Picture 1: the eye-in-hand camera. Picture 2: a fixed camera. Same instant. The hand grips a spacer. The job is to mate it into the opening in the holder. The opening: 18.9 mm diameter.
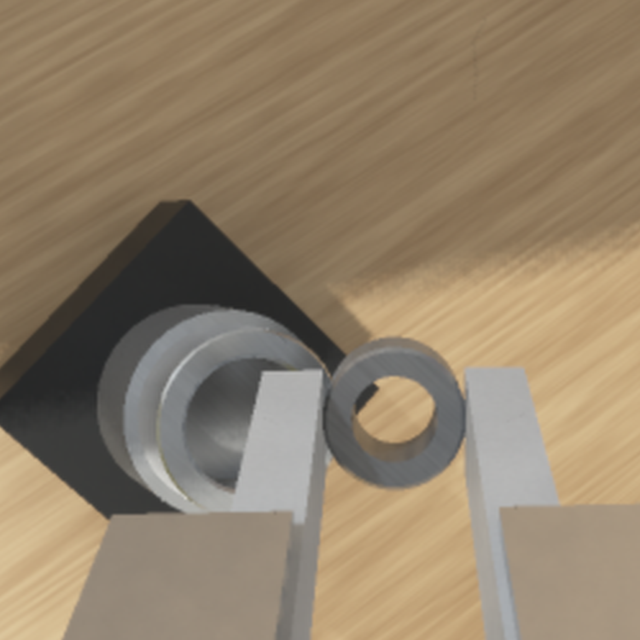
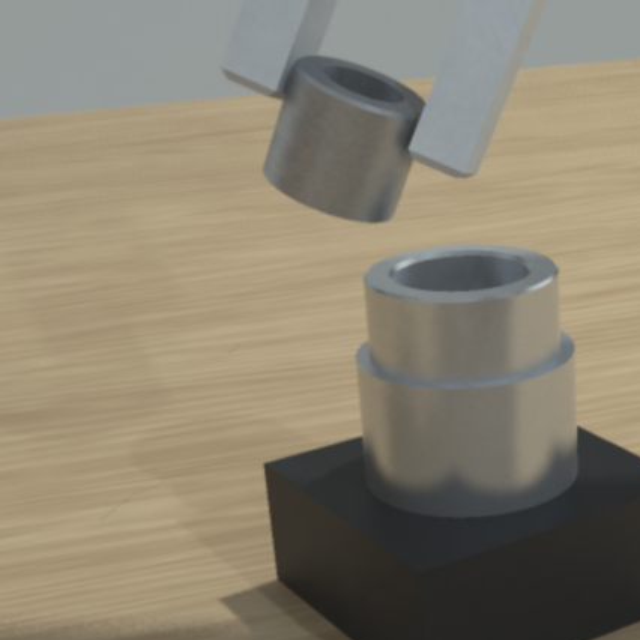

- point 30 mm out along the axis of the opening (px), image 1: [326, 455]
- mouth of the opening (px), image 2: [461, 270]
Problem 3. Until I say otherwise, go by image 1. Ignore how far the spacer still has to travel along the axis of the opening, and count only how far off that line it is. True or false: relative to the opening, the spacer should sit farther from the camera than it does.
False
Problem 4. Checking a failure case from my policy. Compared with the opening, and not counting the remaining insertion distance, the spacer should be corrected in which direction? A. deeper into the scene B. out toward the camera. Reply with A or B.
B
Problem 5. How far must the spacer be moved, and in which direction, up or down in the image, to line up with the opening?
9.2 mm down
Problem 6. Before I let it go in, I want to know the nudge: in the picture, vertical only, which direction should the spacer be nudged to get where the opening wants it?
Down
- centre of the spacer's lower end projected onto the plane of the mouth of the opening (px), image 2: [337, 274]
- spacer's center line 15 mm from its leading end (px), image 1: [394, 419]
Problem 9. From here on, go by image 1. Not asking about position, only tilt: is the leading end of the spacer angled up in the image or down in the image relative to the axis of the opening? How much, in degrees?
up, 9°
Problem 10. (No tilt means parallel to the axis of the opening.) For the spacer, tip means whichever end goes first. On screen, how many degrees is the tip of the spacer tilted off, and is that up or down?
9°, up
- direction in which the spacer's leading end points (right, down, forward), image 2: [-0.36, 0.81, 0.46]
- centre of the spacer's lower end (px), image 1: [394, 403]
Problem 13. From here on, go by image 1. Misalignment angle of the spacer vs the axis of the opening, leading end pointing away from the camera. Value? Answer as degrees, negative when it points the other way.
21
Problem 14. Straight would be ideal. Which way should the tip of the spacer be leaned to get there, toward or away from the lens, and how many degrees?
Toward the lens, 21°
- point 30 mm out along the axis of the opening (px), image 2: [448, 46]
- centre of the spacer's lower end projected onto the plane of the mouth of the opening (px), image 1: [362, 394]
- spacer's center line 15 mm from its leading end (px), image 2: [363, 85]
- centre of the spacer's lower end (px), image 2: [329, 190]
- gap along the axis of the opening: 11.7 mm
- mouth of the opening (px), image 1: [252, 424]
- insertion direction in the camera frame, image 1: [-0.43, -0.05, 0.90]
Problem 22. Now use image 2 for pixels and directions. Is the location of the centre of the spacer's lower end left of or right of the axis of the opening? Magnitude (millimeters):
left, 17.2 mm
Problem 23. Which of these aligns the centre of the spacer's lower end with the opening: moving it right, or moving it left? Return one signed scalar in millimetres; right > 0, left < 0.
17.2
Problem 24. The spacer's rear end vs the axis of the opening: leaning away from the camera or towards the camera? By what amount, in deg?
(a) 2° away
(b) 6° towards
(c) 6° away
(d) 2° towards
b
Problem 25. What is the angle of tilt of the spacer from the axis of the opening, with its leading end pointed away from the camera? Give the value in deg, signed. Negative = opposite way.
6
